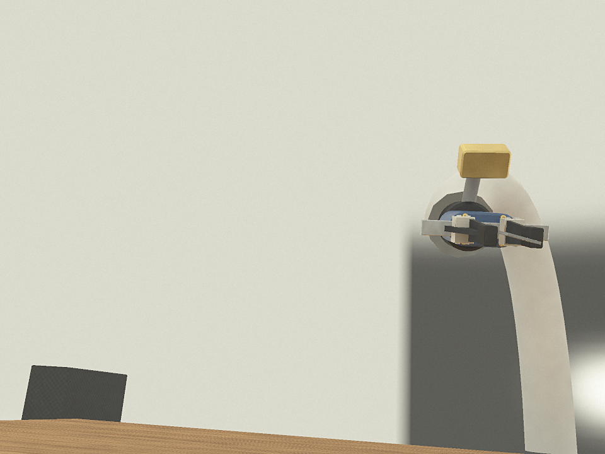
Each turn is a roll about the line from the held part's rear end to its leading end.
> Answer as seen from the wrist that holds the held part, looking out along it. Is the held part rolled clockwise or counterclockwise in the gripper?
counterclockwise
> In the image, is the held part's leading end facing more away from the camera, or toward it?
toward
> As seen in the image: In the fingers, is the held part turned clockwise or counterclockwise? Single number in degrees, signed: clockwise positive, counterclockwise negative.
+13
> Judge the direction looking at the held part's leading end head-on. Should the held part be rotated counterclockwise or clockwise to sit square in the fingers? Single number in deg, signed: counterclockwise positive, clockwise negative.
+13
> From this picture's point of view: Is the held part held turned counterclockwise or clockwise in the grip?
clockwise
